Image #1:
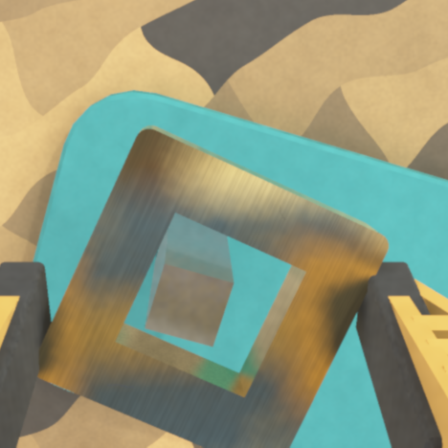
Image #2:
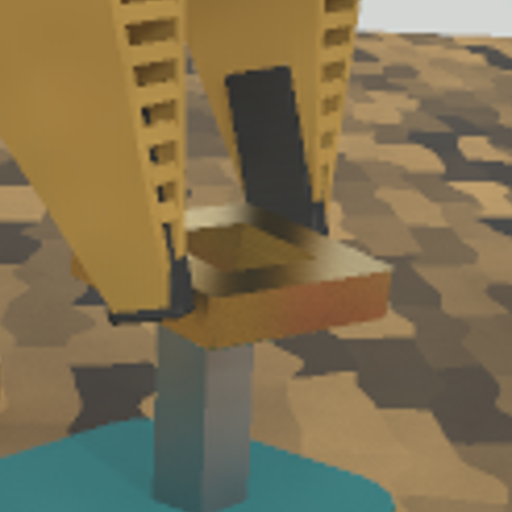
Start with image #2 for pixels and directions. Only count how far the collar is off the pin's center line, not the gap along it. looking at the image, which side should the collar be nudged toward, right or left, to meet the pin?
left

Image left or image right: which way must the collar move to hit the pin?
Image left

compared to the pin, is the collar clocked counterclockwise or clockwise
clockwise

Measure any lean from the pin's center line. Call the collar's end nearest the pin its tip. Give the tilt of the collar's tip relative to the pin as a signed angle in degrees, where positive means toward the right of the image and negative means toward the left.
-5°

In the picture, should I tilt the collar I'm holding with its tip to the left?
No

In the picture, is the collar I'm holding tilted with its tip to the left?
Yes

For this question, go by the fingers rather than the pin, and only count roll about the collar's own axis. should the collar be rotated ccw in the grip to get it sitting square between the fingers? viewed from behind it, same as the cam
yes

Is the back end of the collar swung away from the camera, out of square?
No

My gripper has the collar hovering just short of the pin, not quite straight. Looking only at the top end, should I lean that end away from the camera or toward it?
Away from the camera.

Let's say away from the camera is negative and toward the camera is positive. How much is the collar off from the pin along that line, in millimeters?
+4 mm

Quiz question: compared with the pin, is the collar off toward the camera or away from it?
Toward it

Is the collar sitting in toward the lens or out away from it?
in
